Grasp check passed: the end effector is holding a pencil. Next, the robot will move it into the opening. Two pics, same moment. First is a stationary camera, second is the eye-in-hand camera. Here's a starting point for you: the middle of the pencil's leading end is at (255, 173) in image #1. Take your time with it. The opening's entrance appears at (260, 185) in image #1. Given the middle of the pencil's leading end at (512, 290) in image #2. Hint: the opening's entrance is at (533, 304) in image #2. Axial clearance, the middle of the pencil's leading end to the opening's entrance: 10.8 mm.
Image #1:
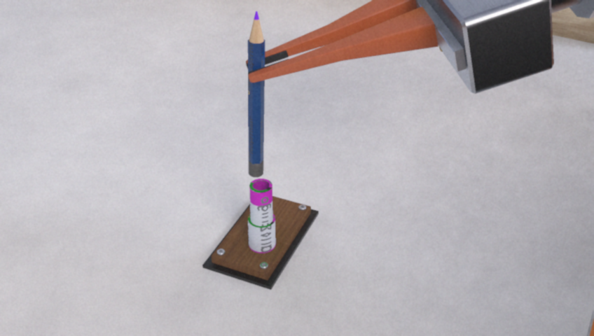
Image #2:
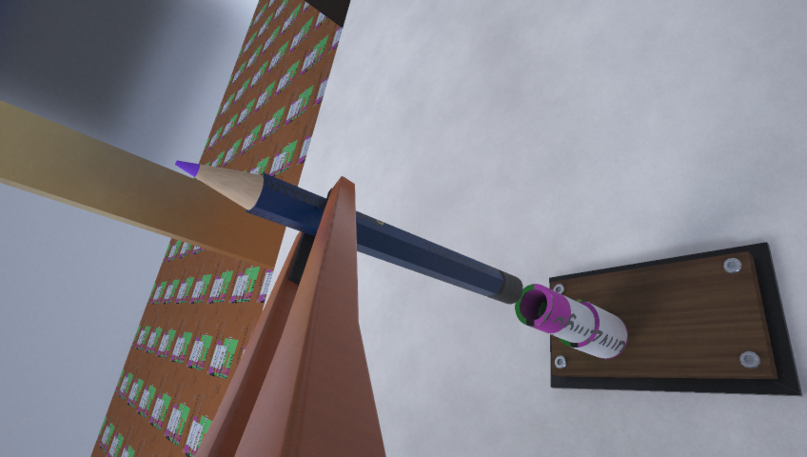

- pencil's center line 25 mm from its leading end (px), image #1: (256, 145)
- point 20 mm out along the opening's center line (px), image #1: (260, 163)
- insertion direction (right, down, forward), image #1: [-0.01, 0.81, 0.58]
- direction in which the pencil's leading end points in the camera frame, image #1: [-0.04, 0.80, 0.60]
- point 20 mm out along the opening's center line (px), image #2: (501, 291)
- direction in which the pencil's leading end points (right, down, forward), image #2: [0.76, 0.31, 0.57]
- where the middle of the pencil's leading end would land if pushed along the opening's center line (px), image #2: (528, 297)
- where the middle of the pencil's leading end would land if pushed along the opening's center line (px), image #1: (256, 185)

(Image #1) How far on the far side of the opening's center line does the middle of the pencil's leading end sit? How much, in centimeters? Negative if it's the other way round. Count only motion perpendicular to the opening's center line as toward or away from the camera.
-0.04

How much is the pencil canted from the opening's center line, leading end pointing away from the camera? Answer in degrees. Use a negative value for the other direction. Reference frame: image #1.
1.4

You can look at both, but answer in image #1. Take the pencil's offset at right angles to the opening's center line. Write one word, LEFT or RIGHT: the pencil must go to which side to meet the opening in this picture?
RIGHT

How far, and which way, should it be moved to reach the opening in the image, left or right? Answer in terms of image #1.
3.5 mm right

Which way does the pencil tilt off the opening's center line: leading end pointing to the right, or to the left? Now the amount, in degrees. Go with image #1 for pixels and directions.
1.4 deg left

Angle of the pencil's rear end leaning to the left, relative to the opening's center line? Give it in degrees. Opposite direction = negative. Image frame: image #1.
-1.4

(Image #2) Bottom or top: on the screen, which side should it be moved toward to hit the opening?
bottom

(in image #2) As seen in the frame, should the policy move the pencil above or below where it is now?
Below
